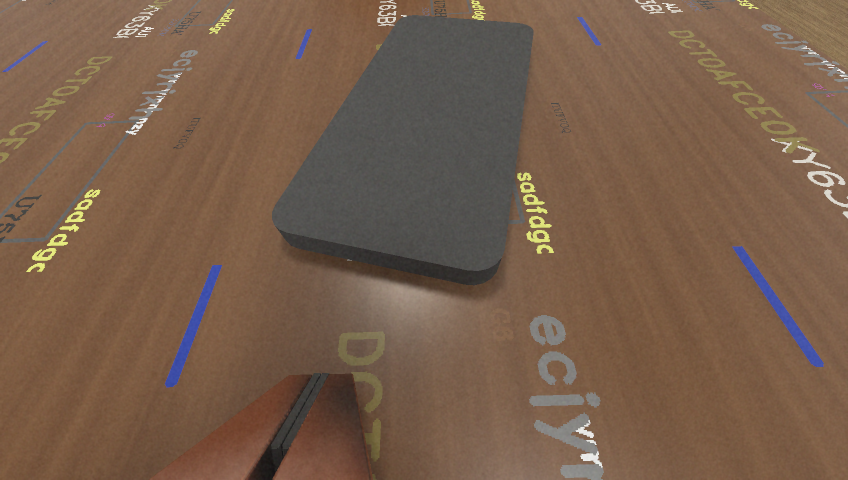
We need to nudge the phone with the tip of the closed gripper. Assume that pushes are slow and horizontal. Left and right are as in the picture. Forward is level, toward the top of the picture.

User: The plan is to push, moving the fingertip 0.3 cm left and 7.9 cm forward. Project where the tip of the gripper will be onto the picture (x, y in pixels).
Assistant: (352, 170)

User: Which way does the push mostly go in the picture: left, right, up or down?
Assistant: up

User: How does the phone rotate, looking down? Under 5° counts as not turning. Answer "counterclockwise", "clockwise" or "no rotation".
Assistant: clockwise

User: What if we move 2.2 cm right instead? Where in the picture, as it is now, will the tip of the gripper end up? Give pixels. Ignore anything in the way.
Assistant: (413, 397)
